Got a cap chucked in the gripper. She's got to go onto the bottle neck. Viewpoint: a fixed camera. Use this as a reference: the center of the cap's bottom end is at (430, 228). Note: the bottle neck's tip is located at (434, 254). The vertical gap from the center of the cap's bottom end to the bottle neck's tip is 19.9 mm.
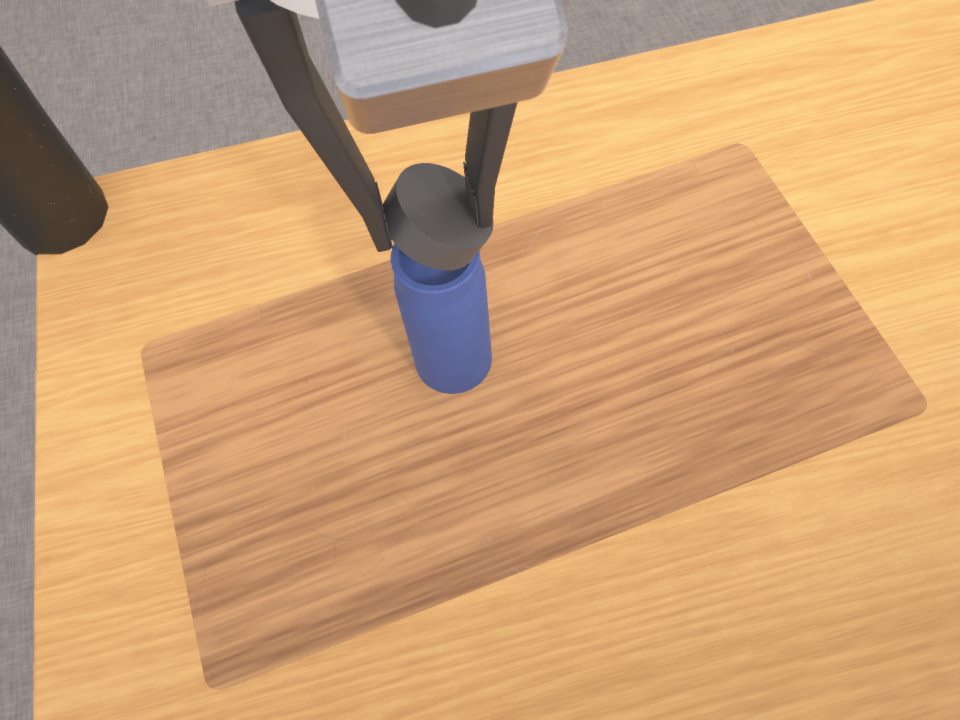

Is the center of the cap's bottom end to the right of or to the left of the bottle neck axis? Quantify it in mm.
0 mm

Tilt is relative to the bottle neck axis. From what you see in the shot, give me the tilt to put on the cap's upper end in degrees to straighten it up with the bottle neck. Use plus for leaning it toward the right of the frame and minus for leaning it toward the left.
-31.9°

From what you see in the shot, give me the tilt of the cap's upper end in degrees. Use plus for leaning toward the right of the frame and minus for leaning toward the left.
31.9°

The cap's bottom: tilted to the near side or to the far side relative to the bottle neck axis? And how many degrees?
Near side, 2.4°
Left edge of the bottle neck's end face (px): (392, 261)
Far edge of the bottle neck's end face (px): (428, 219)
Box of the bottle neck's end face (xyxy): [392, 219, 477, 290]
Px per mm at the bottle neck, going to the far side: 1.9
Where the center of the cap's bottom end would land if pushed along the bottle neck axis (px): (434, 254)
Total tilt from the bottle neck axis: 32.0°
